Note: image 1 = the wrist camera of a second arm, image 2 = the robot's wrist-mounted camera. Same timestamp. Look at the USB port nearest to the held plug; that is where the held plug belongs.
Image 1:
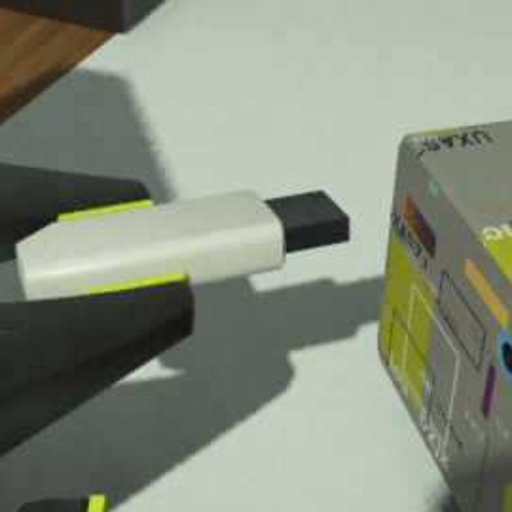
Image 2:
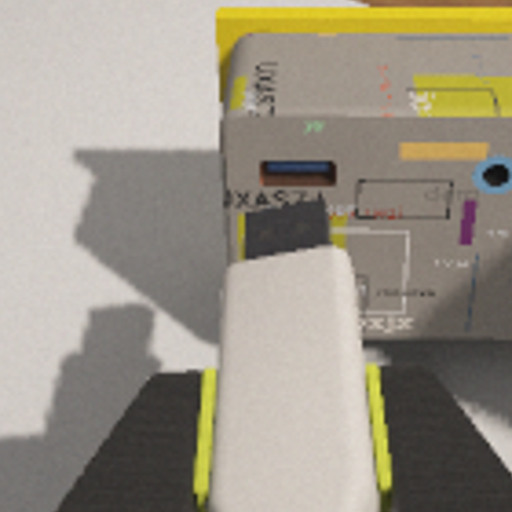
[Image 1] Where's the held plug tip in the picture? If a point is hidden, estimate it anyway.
[336, 214]
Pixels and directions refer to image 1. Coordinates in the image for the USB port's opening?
[420, 226]
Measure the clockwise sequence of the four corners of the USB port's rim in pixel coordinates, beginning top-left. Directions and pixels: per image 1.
[407, 193], [437, 236], [433, 261], [404, 217]
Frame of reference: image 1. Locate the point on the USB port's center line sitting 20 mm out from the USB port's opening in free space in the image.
[309, 244]
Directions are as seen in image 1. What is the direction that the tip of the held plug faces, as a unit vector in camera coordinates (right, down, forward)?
[0.93, -0.13, 0.35]
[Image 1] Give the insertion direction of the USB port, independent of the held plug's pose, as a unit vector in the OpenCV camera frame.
[0.95, -0.11, 0.31]
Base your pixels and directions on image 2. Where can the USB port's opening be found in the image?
[297, 173]
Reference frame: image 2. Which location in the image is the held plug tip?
[287, 215]
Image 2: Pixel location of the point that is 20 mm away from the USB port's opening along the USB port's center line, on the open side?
[294, 260]
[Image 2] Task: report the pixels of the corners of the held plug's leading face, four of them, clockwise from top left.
[244, 211], [324, 196], [330, 219], [252, 233]
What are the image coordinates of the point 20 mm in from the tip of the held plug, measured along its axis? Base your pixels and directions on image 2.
[289, 320]
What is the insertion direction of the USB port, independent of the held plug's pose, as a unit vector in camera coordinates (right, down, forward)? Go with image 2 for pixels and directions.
[0.02, -0.50, 0.87]
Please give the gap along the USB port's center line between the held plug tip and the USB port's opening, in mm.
15.2 mm
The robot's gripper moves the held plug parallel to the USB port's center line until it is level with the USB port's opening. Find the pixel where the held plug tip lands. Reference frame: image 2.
[290, 152]
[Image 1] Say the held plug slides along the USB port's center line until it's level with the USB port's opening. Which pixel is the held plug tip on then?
[420, 201]
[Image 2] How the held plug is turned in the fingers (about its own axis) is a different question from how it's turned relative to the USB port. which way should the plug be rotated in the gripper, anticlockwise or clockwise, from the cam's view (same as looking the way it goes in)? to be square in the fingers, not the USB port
clockwise
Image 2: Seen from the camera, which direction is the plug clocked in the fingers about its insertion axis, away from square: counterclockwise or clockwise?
counterclockwise
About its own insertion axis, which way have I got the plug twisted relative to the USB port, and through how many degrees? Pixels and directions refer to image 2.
Counterclockwise, through 12 degrees.
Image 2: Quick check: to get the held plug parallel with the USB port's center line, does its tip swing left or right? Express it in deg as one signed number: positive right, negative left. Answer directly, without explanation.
3
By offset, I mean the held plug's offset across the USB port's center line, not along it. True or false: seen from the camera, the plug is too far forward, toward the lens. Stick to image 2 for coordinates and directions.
True
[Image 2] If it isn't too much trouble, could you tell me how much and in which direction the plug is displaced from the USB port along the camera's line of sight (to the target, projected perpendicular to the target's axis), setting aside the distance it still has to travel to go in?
4.3 mm toward the camera
